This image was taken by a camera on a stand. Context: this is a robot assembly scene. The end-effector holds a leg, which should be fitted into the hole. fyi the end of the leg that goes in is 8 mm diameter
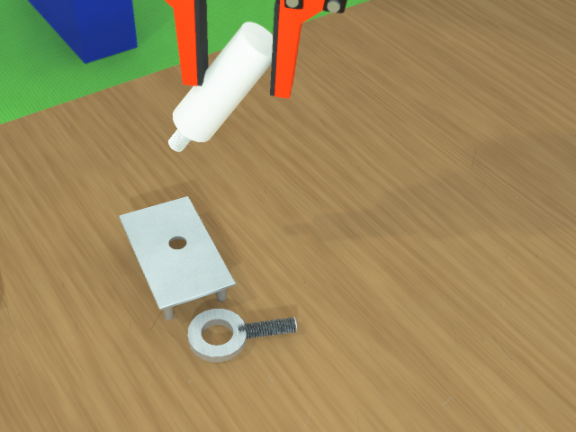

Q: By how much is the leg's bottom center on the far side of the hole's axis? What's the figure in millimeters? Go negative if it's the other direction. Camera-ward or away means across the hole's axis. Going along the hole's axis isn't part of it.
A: 7.1
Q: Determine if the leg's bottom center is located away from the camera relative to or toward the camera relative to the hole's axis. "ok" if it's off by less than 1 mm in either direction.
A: Away
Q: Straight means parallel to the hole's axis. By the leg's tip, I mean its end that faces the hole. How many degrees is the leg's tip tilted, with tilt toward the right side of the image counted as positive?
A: -31.8°
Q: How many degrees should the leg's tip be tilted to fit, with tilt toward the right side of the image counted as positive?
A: 31.8°
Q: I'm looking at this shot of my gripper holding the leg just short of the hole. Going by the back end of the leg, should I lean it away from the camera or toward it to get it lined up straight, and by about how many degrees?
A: Away from the camera, 9.0°
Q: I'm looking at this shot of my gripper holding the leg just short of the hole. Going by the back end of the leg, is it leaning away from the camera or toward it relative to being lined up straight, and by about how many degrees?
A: Toward the camera, 9.0°
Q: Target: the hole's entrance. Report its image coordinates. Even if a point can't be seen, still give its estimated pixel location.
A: [177, 242]
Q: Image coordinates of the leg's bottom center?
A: [175, 145]
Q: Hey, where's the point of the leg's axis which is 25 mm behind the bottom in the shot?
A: [203, 110]
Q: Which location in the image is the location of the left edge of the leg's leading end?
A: [168, 142]
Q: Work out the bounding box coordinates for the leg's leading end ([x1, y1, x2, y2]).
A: [168, 138, 182, 151]
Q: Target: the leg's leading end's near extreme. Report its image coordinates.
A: [175, 151]
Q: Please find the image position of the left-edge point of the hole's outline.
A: [168, 243]
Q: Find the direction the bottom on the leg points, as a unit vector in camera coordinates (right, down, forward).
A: [-0.58, 0.54, 0.61]
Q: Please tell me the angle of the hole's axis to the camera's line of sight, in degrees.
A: 42.9
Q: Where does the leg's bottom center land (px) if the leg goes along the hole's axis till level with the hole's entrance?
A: [182, 232]
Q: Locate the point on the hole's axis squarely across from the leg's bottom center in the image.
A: [170, 155]
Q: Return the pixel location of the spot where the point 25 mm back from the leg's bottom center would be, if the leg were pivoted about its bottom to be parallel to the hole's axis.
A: [172, 100]
